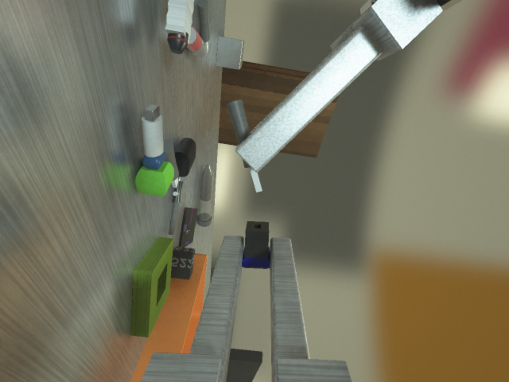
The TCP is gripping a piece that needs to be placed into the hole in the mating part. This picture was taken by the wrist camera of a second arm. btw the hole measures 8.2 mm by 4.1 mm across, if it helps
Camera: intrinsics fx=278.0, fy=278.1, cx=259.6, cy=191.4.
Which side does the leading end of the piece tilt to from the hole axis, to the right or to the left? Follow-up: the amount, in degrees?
17° right
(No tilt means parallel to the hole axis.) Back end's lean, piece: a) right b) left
b
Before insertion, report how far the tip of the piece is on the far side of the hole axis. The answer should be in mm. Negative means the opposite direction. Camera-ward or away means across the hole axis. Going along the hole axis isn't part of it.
0.0
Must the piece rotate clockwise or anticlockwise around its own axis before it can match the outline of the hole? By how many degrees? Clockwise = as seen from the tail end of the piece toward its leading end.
Can't tell exactly from this view: somewhere between 13° clockwise and 24° anticlockwise. I'd look again from closer, or from another side.
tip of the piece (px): [259, 190]
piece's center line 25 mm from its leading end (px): [248, 151]
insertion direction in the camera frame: [-0.04, 0.97, 0.22]
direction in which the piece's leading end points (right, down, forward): [0.26, 0.94, 0.21]
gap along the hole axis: 23.3 mm
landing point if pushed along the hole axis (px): [257, 226]
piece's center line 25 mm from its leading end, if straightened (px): [260, 149]
